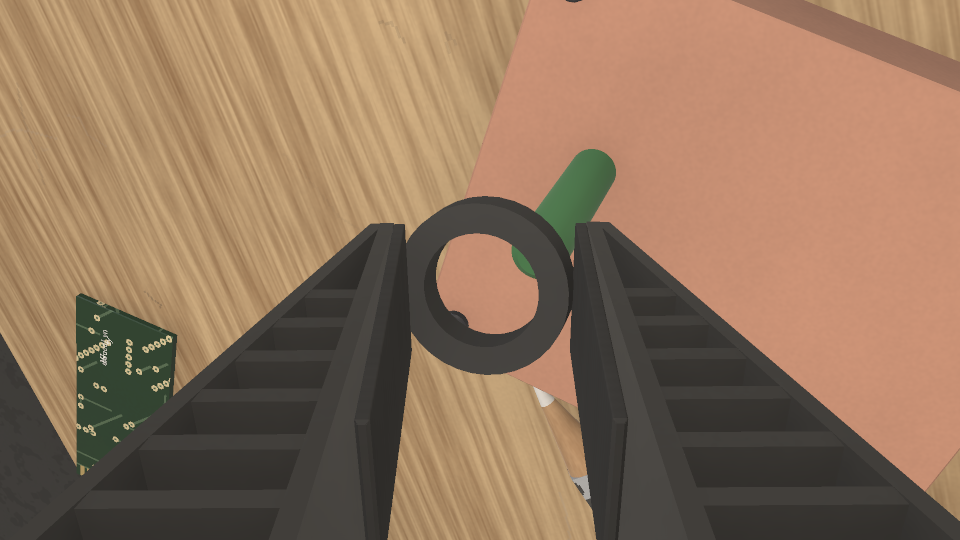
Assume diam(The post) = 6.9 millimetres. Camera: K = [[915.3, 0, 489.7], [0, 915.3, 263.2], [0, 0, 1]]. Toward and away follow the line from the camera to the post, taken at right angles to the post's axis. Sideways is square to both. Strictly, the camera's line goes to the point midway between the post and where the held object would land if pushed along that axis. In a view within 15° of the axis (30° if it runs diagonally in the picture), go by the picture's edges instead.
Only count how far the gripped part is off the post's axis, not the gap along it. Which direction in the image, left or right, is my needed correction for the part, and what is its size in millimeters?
Right, 3.0 mm

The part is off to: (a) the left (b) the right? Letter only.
a

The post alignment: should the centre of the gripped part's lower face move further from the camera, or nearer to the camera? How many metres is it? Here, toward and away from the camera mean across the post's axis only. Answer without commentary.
0.0026 m nearer

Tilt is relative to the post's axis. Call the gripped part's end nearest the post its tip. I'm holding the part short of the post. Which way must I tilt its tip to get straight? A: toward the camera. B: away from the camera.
A
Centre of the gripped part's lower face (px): [490, 280]
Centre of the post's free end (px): [535, 258]
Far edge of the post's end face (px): [526, 271]
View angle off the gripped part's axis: 22°
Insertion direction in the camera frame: [0.32, -0.43, 0.84]
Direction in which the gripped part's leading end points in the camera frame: [0.25, -0.26, 0.93]
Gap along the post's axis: 0.0057 m
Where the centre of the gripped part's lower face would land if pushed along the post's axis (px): [505, 259]
